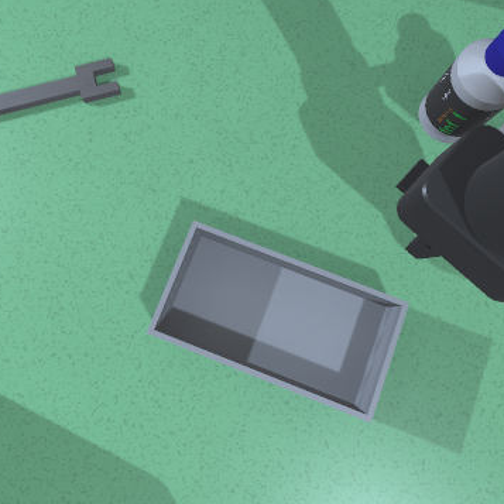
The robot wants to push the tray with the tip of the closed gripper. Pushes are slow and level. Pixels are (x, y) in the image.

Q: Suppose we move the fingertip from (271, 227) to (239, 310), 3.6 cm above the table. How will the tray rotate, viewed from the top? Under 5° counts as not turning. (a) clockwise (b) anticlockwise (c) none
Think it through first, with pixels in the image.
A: In the image, it goes mostly down.
The center of mass is at (276, 317).
The push's line passes left of the center of mass.
Pushing down, left of the center of mass, turns it counterclockwise.
Answer: b
